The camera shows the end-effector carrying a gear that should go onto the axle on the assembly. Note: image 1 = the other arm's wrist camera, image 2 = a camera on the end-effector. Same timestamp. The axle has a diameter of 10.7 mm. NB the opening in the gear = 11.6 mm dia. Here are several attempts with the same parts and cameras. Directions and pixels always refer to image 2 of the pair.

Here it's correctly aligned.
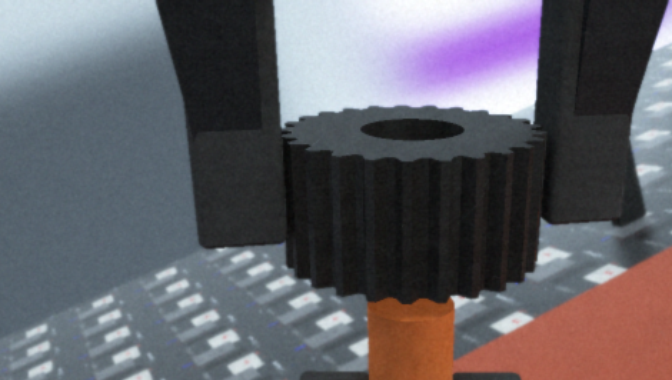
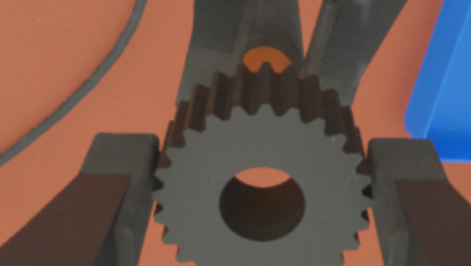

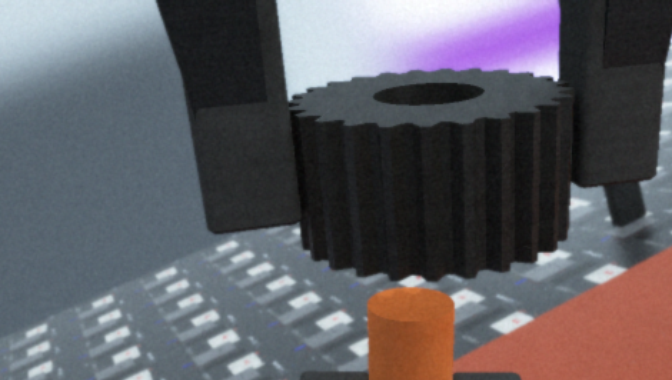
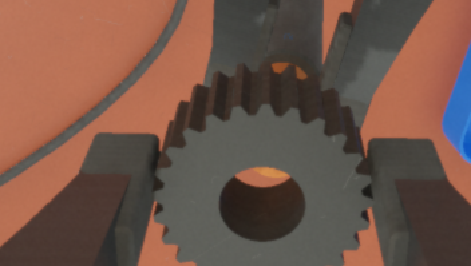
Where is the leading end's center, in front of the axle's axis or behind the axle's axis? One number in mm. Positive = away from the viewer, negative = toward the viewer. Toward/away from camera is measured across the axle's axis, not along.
-5.0
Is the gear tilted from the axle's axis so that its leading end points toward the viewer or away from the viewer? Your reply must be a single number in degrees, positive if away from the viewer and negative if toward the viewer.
1
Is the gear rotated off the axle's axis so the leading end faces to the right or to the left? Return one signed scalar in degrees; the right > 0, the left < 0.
-3
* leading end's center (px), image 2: (263, 153)
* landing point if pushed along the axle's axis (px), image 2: (267, 121)
